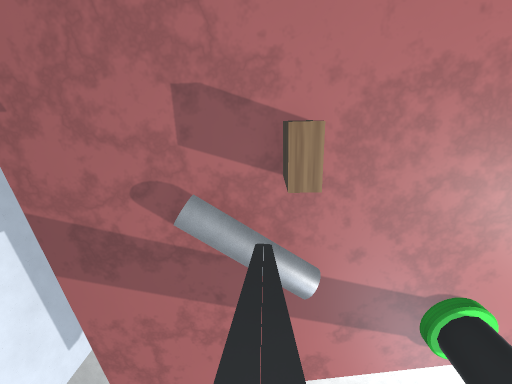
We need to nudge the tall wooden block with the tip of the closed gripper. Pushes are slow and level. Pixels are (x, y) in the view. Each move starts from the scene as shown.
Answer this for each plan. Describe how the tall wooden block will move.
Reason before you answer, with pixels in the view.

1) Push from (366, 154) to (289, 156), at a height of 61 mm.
Center of mass: (300, 152)
The push is 61 mm up, and the edge of the base is 15 mm past the center of mass.
Tipping takes table friction over about 0.2, and most tables have more.
Answer: It starts to tip over.

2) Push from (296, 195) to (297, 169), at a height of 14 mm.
Center of mass: (300, 152)
Looking along the push, its line passes 1 mm right of the center of mass.
That leaves almost no lever to turn it.
Answer: It slides along with almost no turn.

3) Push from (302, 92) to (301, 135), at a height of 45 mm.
Center of mass: (300, 152)
The line of the push goes through the center of mass.
That leaves almost no lever to turn it.
Answer: It slides along with almost no turn.

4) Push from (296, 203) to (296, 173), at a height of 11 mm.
Center of mass: (300, 152)
The line of the push goes through the center of mass.
That leaves almost no lever to turn it.
Answer: It slides along with almost no turn.

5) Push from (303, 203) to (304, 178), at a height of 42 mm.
Center of mass: (300, 152)
Looking along the push, its line passes 4 mm right of the center of mass.
That leaves almost no lever to turn it.
Answer: It slides along with almost no turn.

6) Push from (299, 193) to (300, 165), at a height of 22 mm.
Center of mass: (300, 152)
Looking along the push, its line passes 3 mm right of the center of mass.
That leaves almost no lever to turn it.
Answer: It slides along with almost no turn.
